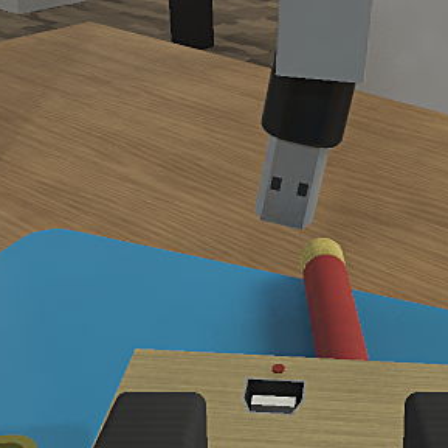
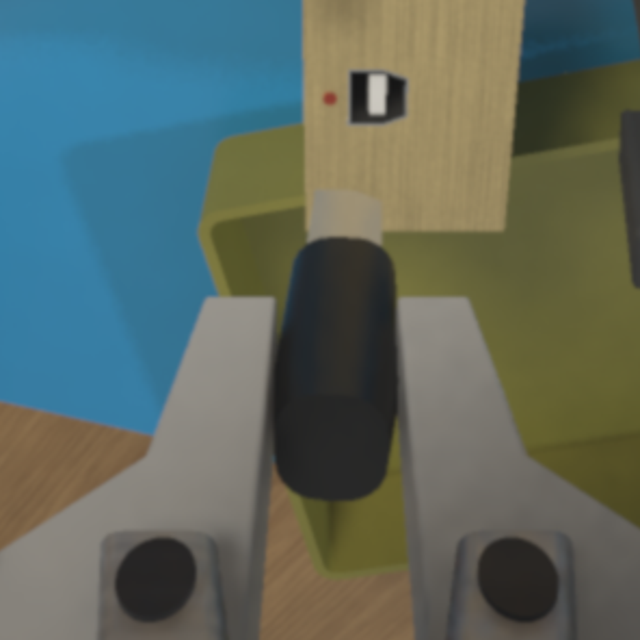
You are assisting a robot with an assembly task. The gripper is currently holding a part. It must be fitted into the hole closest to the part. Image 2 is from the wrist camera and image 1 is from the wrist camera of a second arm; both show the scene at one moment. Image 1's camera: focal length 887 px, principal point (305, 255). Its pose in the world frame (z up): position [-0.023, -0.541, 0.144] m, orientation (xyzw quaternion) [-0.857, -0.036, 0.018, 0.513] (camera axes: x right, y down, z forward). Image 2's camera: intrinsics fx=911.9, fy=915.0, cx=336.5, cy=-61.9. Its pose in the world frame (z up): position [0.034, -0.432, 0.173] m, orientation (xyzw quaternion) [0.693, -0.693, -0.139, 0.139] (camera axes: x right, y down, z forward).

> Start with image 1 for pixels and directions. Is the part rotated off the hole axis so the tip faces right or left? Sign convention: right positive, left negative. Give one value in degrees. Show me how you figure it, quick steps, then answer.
Tip at (283, 215)
10 mm back along its center line: (298, 146)
If it were straight, that would be at (283, 146)
The difference has a component of 15.4 px right
At about 7.64 px/mm, that's 15.4 / 7.64 = 2.0 mm
Its tail end leans asin(2.0 / 10) = 12° that way, so its tip points left
Answer: -12

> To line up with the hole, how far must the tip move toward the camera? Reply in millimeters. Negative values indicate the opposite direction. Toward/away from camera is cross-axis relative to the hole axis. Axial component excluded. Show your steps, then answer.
Image 1: tip at (283, 215), hole at (273, 396)
Image 2: tip at (348, 222), hole at (377, 97)
Let g be the gap along the axis, d the offset away from image 1's camera, and s the offset to the right in image 1
s ≈ 1.6 mm
In image 1 it looks 24.2 mm out along the axis: 0.8 g + 0.6 d = 24.2
In image 2 it looks -4.3 mm across the axis (right is positive): -1.0 d - 0.03 s = -4.3
Solving: g = 27.1 mm, d = 4.3 mm
Answer: +4.3
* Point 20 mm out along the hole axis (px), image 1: (271, 276)
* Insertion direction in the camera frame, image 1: [-0.01, 0.88, 0.47]
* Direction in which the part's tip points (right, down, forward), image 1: [-0.21, 0.88, 0.43]
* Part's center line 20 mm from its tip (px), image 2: (339, 334)
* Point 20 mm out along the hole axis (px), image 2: (384, 190)
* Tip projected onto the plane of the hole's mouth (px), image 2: (346, 90)
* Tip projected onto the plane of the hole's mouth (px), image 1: (284, 378)

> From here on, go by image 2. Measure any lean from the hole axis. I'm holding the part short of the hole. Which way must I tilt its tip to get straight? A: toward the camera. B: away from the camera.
A

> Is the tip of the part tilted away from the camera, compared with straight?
Yes
